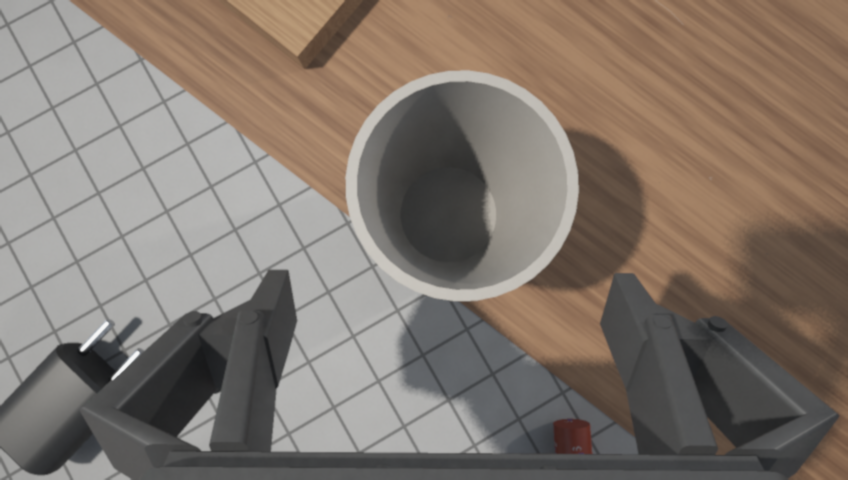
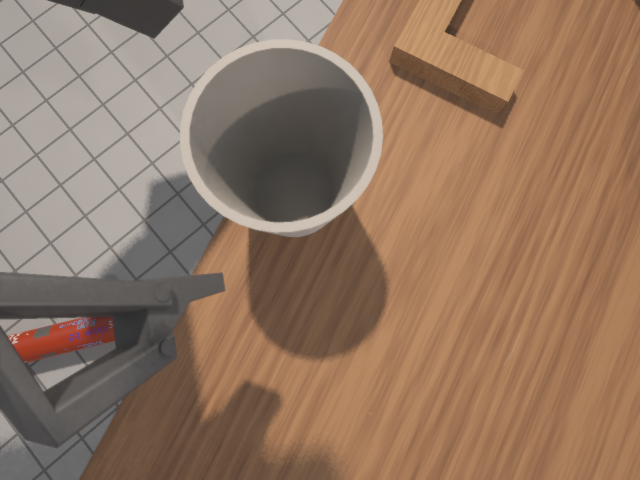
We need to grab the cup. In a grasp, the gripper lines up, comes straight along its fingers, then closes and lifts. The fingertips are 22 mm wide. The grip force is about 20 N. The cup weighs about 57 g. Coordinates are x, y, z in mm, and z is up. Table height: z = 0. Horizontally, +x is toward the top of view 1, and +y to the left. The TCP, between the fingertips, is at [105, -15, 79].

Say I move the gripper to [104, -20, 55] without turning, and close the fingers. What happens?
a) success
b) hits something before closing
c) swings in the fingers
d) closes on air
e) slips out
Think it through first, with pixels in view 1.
Open fingertips: [321, 297] and [594, 300]
Their height above the table: 55 mm
Way in: clear.
The fingers overlap it by 9 mm from their tips.
They meet a corner or a slope.
That's too steep for friction to hold.
Answer: e

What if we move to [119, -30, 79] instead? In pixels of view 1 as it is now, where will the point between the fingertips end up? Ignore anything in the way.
[495, 254]

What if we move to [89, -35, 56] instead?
[500, 341]
